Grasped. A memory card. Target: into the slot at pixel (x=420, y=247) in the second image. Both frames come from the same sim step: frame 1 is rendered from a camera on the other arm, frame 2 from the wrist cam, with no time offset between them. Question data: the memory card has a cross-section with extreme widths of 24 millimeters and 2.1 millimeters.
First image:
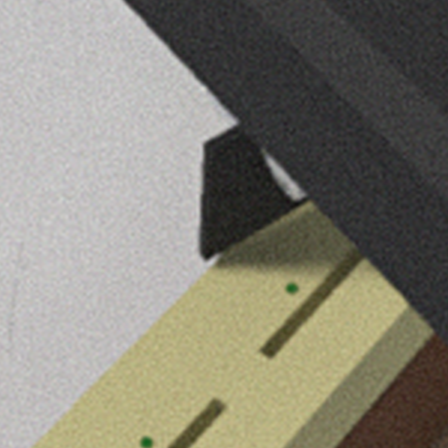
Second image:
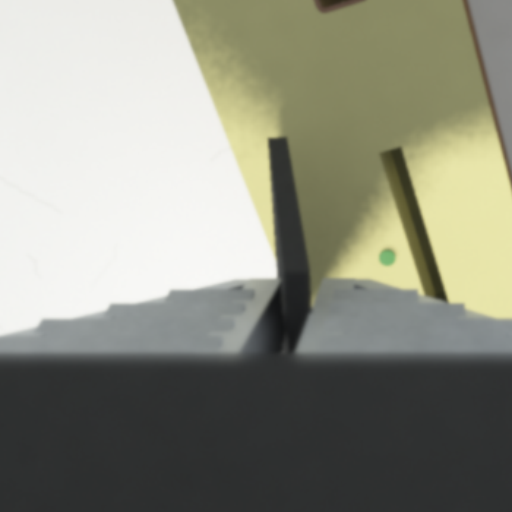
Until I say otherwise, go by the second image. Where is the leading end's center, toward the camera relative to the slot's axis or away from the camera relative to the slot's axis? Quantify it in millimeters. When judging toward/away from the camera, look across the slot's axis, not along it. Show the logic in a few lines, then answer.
The second image: leading end at [283, 238], slot at [420, 247]
The first image: leading end at [264, 221], slot at [313, 302]
Let g be the gap along the axis, d the offset away from the second image's camera, and s the offset to the right in the second image
s ≈ -15.8 mm
In the second image it looks -1.8 mm out along the axis: 0.39 g + 0.91 d + 0.16 s = -1.8
In the first image it looks 12.4 mm out along the axis: 0.58 g - 0.44 d - 0.69 s = 12.4
Solving: g = 2.4 mm, d = -0.2 mm
=> toward, 0.2 mm

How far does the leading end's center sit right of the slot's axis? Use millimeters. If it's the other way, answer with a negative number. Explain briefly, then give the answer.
Leading end at [283, 238], slot at [420, 247]
Gap along the axis ≈ 2.5 mm
Pushed straight in, it lands at [285, 230]
Its miss has a component of 136.2 px left
Scale that way ≈ 8.64 px/mm
Offset = 136.2 / 8.64 = 15.8 mm
=> -15.8

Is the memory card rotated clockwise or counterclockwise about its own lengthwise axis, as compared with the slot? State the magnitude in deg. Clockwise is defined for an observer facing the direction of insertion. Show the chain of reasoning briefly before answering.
Across its leading end, its midline runs from [274, 239] to [292, 238]
Matched to the slot, that would run from [274, 241] to [292, 235]
So it's rolled about 17° clockwise
=> clockwise, 17 deg

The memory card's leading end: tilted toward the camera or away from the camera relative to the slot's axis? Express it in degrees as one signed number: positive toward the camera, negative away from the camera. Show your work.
If it were straight, the memory card would be seen about 24° from end-on
It's seen about 25° from end-on
Its rear end leans 25 - 24 = 1° away from the camera, so its leading end points toward the camera
=> +1

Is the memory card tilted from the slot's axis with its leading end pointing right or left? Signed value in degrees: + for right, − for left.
-9

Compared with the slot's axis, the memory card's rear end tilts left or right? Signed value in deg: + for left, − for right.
-9

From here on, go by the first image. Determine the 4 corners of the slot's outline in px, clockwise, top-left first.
[352, 248], [366, 256], [271, 359], [257, 351]

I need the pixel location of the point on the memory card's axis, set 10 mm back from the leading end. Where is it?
[268, 188]

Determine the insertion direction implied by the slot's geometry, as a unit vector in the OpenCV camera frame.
[0.02, 0.60, 0.80]

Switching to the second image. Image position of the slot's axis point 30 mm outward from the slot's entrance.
[427, 380]

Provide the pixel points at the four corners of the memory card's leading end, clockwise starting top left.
[267, 137], [286, 136], [297, 329], [280, 331]

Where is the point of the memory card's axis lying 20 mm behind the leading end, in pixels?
[294, 327]

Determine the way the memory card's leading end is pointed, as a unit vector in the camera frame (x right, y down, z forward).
[-0.15, -0.52, 0.84]

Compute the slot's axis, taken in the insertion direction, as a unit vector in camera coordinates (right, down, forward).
[0.00, -0.49, 0.87]

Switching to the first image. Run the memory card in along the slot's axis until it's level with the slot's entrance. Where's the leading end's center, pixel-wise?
[264, 230]

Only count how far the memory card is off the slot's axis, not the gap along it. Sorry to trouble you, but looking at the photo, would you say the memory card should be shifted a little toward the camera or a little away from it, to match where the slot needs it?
toward

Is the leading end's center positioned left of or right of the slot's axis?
left

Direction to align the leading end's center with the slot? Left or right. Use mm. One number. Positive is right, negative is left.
+7.9
